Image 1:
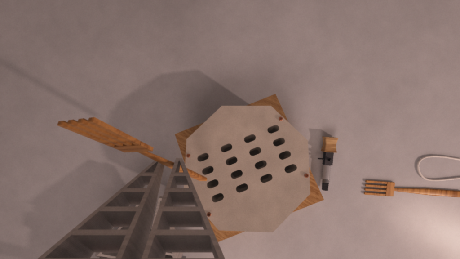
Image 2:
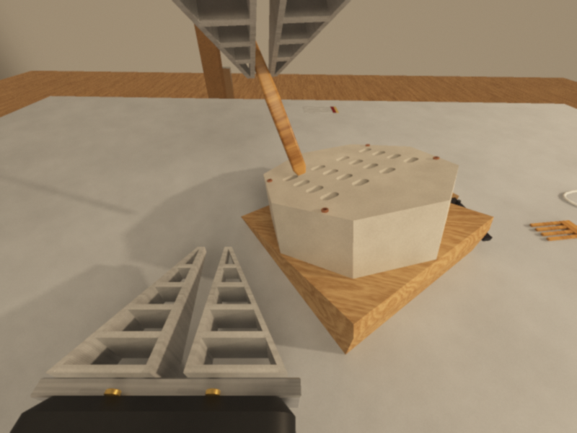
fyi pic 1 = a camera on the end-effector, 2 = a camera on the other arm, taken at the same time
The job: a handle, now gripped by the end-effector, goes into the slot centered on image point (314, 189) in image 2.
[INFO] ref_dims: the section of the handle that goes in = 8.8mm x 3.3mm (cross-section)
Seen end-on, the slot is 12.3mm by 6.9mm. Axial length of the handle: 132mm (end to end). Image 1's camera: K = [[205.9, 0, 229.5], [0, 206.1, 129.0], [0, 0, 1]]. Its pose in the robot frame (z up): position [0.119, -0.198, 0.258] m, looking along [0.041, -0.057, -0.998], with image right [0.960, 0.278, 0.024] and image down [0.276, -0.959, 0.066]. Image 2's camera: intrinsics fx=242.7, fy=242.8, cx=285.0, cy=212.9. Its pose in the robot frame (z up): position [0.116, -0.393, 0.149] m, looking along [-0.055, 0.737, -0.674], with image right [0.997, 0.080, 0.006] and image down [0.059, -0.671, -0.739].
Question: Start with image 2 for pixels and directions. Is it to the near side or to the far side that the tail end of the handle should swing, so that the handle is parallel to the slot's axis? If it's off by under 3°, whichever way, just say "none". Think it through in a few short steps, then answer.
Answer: If it were straight, the handle would be seen about 69° from end-on
It's seen about 80° from end-on
Its tail end leans 80 - 69 = 11° to the far side, so its leading end points to the near side
So: Near side
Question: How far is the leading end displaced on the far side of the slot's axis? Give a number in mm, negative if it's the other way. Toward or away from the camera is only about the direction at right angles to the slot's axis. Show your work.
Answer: Leading end at (301, 174), slot at (314, 189)
Gap along the axis ≈ 9.9 mm
Pushed straight in, it lands at (303, 188)
Its miss has a component of 1.9 px to the far side
Scale that way ≈ 0.65 px/mm
Offset = 1.9 / 0.65 = 2.9 mm
So: +2.9
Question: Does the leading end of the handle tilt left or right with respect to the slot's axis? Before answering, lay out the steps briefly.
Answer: Leading end at (301, 174)
50 mm back along its center line: (270, 93)
If it were straight, that would be at (292, 85)
The difference has a component of 23.9 px left
At about 1.82 px/mm, that's 23.9 / 1.82 = 13.1 mm
Its tail end leans asin(13.1 / 50) = 15° that way, so its leading end points right
So: Right
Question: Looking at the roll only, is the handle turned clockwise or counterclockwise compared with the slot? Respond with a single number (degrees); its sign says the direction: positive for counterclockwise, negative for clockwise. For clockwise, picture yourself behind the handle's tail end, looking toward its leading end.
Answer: -22
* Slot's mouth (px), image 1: (212, 183)
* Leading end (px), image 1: (204, 179)
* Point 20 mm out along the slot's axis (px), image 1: (209, 185)
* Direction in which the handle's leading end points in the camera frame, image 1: [0.28, 0.39, 0.88]
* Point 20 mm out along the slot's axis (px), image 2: (312, 158)
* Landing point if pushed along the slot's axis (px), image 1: (206, 179)
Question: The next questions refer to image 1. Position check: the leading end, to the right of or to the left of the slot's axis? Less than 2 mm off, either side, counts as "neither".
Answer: Left
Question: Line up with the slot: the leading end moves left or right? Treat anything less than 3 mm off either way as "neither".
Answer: Right
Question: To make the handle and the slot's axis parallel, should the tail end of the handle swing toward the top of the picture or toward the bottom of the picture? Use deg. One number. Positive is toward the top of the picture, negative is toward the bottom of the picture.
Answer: -14
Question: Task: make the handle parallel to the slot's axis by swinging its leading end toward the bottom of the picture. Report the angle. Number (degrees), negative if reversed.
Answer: -14
